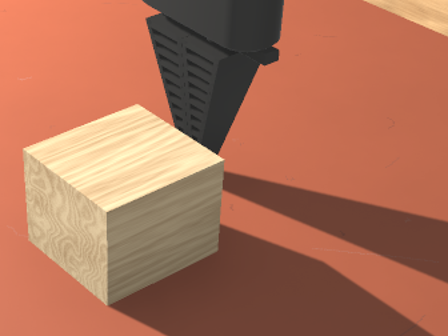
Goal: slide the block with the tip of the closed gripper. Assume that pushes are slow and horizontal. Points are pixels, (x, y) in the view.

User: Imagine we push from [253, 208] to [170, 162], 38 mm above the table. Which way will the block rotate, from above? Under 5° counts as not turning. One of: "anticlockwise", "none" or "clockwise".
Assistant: anticlockwise
